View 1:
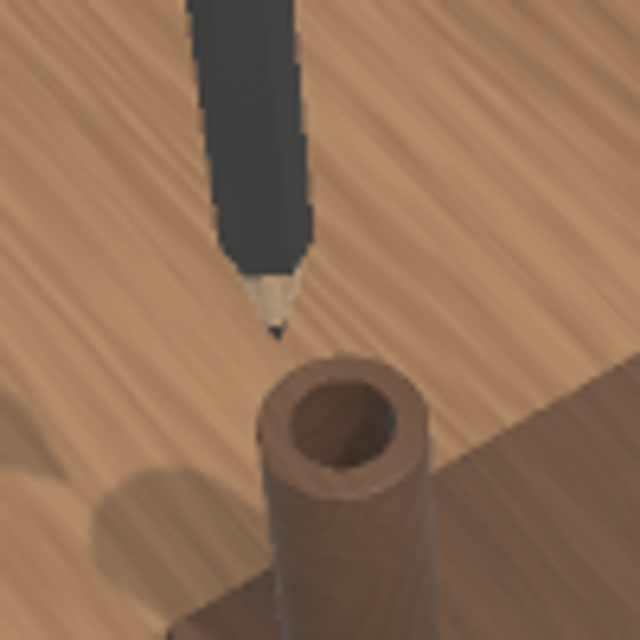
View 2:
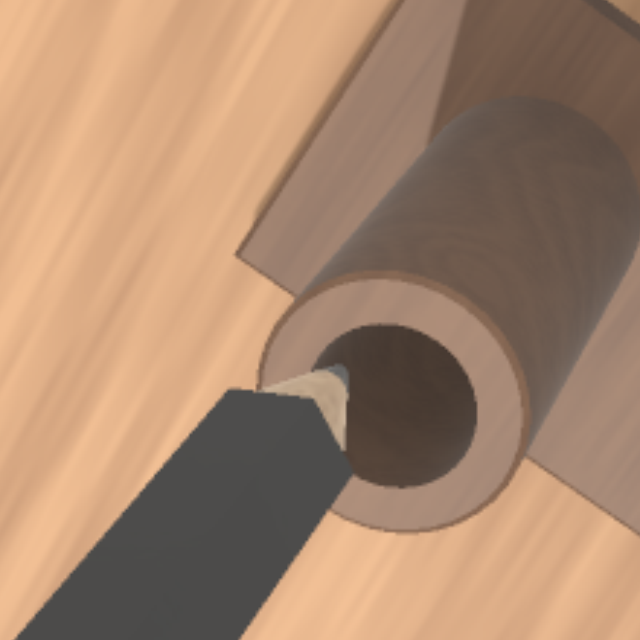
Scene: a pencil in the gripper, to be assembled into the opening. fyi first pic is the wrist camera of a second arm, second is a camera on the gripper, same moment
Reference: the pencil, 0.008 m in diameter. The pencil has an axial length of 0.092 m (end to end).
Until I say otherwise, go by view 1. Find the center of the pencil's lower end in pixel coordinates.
[277, 337]
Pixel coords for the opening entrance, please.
[342, 423]
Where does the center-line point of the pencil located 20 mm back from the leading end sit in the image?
[261, 192]
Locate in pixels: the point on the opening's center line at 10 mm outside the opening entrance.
[336, 358]
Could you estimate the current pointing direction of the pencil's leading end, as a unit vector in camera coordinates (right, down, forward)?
[0.02, 0.60, 0.80]
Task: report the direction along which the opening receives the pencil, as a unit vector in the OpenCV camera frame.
[0.02, 0.60, 0.80]
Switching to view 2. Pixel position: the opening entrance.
[391, 406]
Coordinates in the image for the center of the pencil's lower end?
[339, 372]
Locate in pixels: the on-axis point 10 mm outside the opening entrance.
[347, 470]
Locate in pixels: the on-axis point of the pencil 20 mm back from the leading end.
[231, 513]
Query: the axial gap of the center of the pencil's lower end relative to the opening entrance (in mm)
10.4
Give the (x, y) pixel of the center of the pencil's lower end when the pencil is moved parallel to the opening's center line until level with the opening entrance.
[386, 311]
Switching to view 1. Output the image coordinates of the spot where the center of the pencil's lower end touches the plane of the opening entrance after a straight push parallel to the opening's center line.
[285, 406]
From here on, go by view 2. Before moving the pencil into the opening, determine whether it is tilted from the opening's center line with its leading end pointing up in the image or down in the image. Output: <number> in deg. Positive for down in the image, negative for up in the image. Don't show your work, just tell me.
0.0
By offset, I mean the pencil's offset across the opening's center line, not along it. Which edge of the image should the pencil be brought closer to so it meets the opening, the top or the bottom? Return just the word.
bottom
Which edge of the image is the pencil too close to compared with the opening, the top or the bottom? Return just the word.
top
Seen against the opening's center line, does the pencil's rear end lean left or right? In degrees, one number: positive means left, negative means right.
0.0
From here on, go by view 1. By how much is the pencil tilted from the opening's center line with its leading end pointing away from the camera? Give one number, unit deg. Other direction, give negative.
0.0
